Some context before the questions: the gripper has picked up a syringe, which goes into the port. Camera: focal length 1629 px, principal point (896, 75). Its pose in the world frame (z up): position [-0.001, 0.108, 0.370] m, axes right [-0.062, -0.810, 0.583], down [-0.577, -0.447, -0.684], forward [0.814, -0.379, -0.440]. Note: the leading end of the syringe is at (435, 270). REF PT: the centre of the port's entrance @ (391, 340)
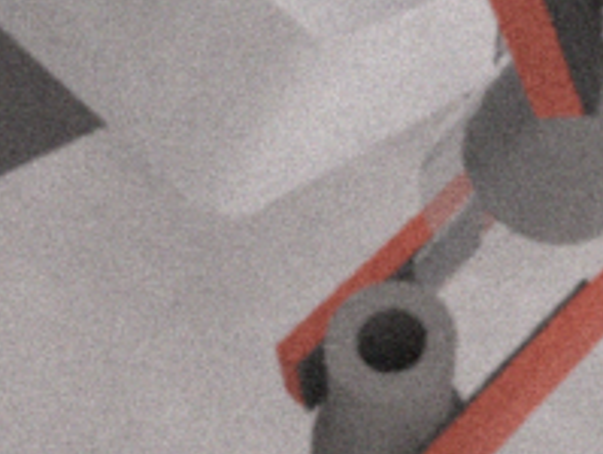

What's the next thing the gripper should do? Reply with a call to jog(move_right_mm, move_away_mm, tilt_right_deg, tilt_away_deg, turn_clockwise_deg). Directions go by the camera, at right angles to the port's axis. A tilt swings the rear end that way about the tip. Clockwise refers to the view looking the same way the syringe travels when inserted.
jog(-4.3, 1.3, -18, 1, 0)
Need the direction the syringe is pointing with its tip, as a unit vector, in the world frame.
[0.38, -0.02, -0.93]
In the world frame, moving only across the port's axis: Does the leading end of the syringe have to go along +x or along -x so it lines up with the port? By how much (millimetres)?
0.5 mm +x
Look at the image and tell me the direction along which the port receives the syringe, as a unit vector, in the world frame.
[0.44, -0.31, -0.84]
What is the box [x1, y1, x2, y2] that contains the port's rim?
[355, 307, 427, 374]
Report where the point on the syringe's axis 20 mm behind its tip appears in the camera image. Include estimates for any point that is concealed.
(508, 200)
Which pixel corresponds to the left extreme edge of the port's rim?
(355, 341)
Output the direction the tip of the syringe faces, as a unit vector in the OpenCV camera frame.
[-0.55, 0.42, 0.72]
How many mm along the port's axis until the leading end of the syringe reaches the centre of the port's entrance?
25.9 mm
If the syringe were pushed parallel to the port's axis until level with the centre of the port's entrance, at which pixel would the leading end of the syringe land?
(430, 350)
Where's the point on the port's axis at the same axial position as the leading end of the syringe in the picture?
(391, 259)
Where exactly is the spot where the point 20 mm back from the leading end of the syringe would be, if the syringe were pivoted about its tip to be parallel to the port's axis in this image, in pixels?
(440, 193)
